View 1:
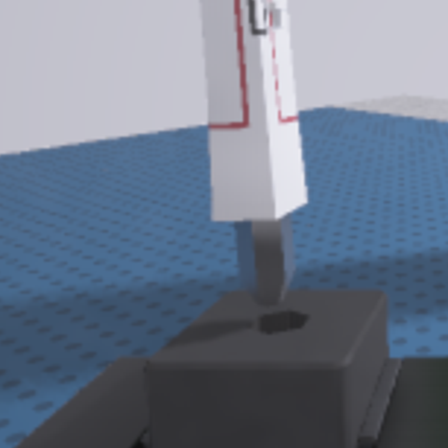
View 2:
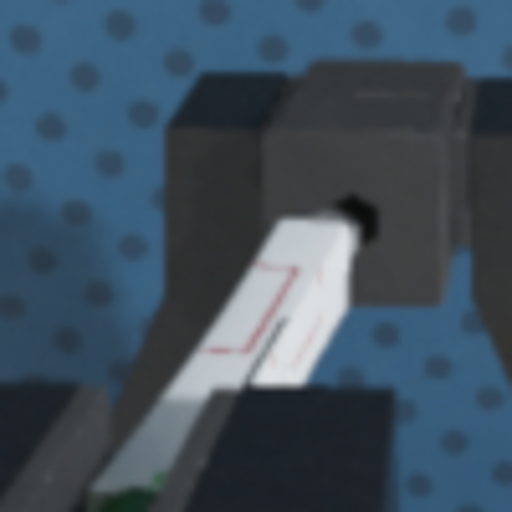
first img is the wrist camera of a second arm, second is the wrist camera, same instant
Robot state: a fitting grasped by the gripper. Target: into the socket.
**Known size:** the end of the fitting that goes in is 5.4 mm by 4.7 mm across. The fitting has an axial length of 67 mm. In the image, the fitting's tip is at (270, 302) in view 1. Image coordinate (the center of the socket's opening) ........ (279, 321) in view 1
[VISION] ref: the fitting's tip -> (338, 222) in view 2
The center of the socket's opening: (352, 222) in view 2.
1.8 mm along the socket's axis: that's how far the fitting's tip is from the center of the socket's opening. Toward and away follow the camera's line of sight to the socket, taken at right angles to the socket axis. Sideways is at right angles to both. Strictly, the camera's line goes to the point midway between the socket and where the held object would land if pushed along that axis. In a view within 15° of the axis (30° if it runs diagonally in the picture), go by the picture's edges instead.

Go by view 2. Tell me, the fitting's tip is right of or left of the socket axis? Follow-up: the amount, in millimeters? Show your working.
Leading end at (338, 222), socket at (352, 222)
Gap along the axis ≈ 1.8 mm
Pushed straight in, it lands at (341, 215)
Its miss has a component of 13.0 px left
Scale that way ≈ 9.9 px/mm
Offset = 13.0 / 9.9 = 1.3 mm
So: left, 1.3 mm

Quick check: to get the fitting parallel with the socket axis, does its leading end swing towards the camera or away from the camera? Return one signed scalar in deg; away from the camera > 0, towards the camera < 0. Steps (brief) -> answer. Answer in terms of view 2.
Leading end at (338, 222)
30 mm back along its center line: (245, 378)
If it were straight, that would be at (263, 390)
The difference has a component of 5.1 px towards the camera
At about 11.61 px/mm, that's 5.1 / 11.61 = 0.4 mm
Its tail end leans asin(0.4 / 30) = 1° that way, so its leading end points away from the camera
So: -1

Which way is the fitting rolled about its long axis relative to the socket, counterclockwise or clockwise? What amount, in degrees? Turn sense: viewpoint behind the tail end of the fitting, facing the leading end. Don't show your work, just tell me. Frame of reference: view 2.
clockwise, 2°
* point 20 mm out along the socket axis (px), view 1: (270, 128)
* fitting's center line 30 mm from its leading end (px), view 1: (245, 9)
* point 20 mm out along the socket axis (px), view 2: (310, 321)
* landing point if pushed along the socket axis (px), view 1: (270, 319)
